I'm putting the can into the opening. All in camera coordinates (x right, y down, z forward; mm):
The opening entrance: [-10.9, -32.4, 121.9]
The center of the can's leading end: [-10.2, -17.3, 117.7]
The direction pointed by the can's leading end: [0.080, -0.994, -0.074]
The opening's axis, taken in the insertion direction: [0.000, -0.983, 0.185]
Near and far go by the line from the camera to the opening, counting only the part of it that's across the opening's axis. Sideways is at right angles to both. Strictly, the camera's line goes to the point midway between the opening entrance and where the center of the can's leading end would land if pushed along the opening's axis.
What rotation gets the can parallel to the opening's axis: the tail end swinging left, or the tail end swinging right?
Right

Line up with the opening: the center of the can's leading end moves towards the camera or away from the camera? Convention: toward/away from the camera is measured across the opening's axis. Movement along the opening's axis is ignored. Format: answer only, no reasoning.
Away

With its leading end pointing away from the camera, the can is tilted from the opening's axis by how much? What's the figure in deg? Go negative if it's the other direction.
-15.3
